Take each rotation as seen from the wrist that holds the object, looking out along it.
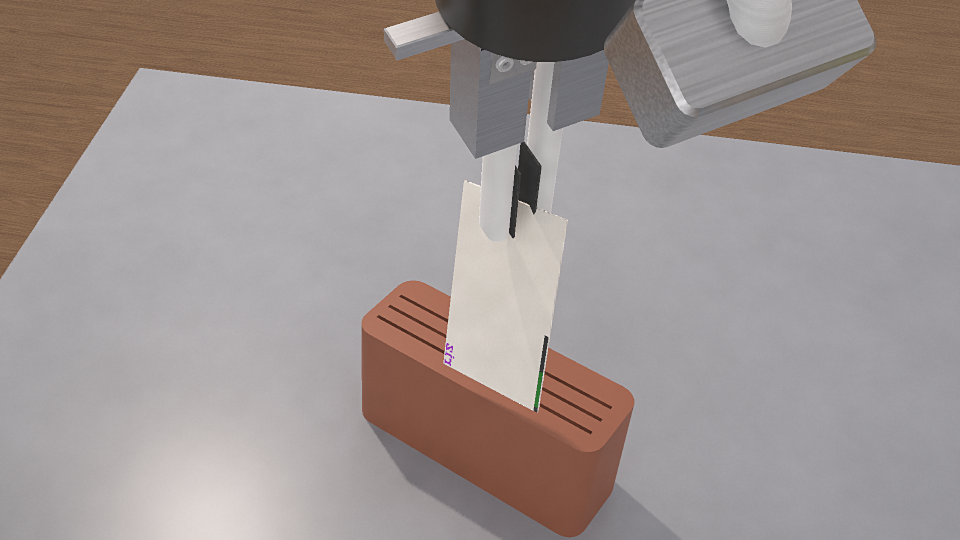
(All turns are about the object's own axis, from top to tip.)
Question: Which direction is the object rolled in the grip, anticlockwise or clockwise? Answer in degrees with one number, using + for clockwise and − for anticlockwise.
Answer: -23
